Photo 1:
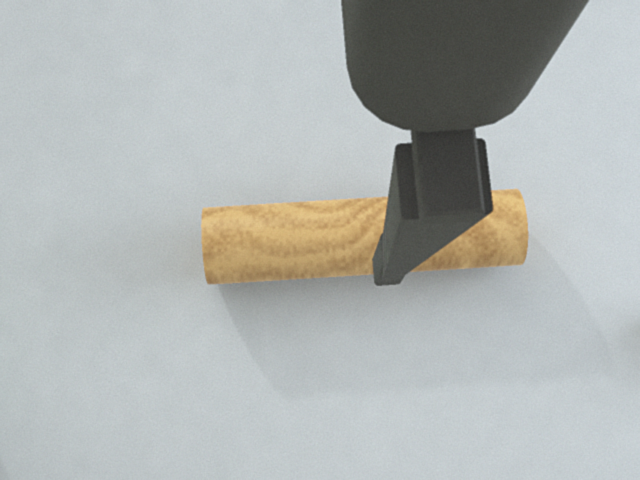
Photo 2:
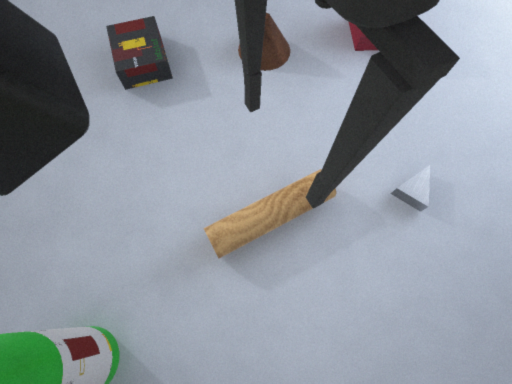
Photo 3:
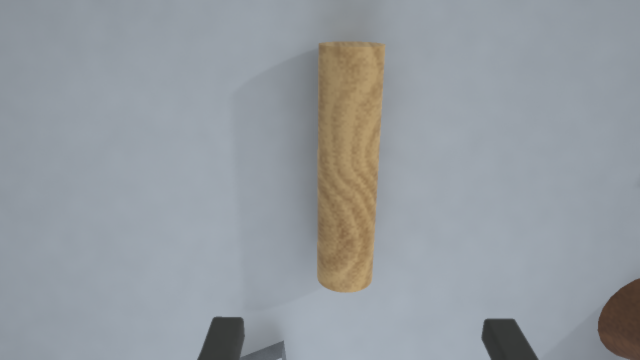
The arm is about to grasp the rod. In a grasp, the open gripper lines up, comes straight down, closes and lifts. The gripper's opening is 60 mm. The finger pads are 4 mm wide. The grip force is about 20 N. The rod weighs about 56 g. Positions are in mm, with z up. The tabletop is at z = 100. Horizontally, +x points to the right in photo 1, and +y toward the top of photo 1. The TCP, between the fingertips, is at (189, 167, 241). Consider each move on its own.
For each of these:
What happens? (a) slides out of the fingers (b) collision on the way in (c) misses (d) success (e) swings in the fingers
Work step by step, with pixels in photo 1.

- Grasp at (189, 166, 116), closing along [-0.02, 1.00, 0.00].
Open fingertips: (352, 170) and (356, 317)
Their height above the table: 16 mm
Way in: clear.
The fingers overlap it by 15 mm from their tips.
Width at the pads: 30 mm
Once gripped, the pads press on it about 5° from head-on.
Weight: about 56 g
Center of mass: (362, 236), 4 mm horizontally from the middle of where it's gripped
The pads can hold that.
Answer: d

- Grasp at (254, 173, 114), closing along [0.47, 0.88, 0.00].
Open fingertips: (481, 293) and (545, 165)
Their height above the table: 14 mm
Way in: clear.
The fingers overlap it by 17 mm from their tips.
They meet a corner or a slope.
That's too steep for friction to hold.
Answer: a
